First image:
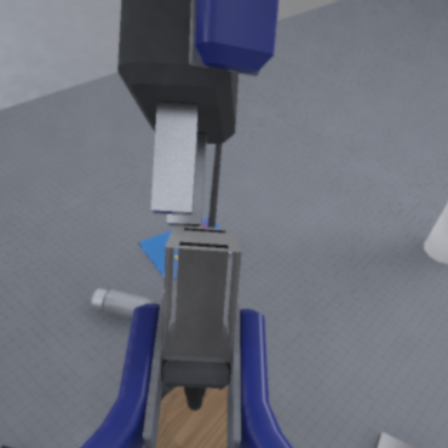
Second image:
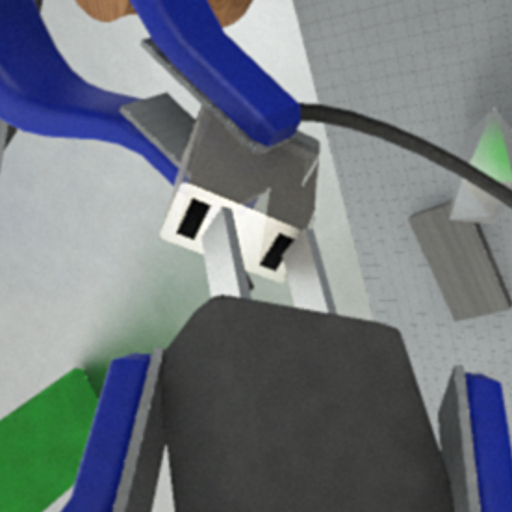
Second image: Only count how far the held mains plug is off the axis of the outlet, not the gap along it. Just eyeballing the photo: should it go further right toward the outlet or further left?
It should go further left.
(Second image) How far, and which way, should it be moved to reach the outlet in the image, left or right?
2.8 mm left
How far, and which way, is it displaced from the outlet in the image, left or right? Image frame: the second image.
2.8 mm right
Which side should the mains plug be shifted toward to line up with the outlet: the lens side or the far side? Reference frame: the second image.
the far side
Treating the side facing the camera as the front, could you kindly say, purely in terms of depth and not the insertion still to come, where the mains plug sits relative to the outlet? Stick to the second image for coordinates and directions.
In front of it
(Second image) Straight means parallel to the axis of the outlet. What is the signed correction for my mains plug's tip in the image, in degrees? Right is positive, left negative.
17°
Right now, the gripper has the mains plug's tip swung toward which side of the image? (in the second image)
Left
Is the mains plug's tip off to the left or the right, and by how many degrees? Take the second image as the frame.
The left, 17°
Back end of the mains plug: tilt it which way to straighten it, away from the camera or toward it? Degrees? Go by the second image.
Toward the camera, 4°
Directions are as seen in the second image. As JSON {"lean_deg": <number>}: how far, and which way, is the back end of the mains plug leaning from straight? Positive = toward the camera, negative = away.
{"lean_deg": -4}
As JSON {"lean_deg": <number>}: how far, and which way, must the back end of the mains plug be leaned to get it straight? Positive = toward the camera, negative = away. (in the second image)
{"lean_deg": 4}
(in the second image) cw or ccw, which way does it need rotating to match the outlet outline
ccw
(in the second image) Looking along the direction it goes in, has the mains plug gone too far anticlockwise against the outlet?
No
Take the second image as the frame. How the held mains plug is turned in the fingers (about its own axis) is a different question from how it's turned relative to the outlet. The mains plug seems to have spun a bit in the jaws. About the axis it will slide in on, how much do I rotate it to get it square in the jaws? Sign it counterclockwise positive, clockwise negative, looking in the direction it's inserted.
31°
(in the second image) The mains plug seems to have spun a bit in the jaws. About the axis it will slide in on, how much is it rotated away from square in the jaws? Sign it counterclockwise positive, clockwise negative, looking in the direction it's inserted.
-31°
